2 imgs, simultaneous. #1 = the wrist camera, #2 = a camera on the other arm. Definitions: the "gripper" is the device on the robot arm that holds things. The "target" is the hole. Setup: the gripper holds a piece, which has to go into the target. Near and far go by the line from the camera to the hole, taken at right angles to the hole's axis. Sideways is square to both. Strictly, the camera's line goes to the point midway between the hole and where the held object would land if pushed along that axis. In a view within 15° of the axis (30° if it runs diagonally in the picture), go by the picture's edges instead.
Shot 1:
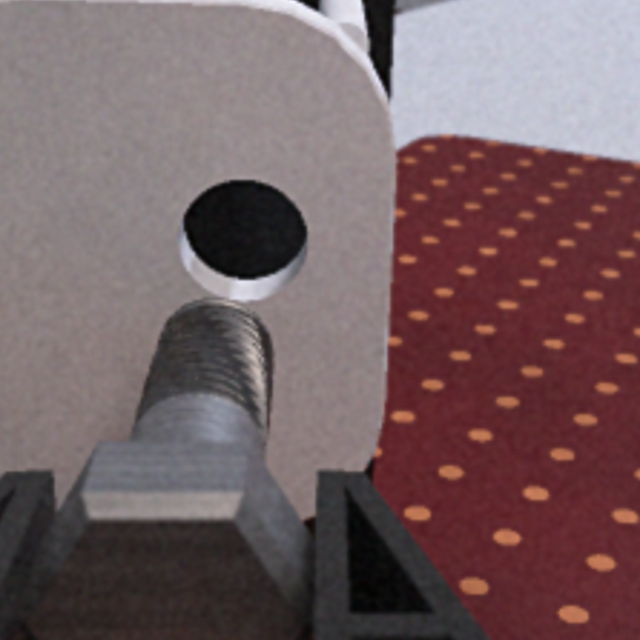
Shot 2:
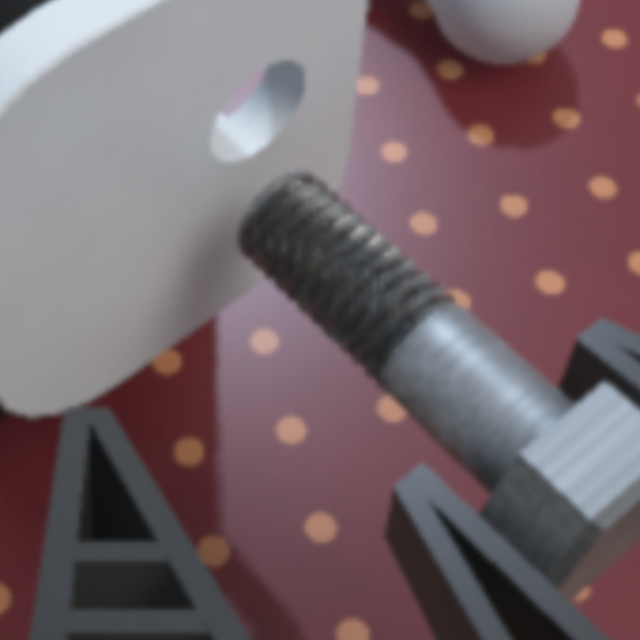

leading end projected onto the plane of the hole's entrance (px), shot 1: (219, 327)
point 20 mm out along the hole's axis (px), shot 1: (232, 319)
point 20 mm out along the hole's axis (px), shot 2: (391, 231)
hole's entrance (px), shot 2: (258, 112)
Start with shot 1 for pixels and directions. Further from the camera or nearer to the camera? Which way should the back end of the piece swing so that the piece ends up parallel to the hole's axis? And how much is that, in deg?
further, 2°
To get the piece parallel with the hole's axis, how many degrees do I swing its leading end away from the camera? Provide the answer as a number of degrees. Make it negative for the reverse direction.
-2
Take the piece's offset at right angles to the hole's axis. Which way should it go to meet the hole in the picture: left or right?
Right
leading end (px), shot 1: (216, 350)
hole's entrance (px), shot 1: (243, 241)
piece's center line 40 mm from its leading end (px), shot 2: (556, 471)
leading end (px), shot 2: (275, 211)
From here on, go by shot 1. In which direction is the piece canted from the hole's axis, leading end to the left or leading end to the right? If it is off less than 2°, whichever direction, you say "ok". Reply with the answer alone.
ok
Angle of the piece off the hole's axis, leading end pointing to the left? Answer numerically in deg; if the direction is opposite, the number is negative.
-1
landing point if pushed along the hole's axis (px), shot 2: (241, 178)
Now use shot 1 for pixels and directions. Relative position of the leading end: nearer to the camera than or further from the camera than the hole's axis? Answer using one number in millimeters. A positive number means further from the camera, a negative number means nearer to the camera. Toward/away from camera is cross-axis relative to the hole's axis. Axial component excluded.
+9.9
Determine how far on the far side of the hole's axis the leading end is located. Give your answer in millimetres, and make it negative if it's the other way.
+9.9
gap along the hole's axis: 5.8 mm
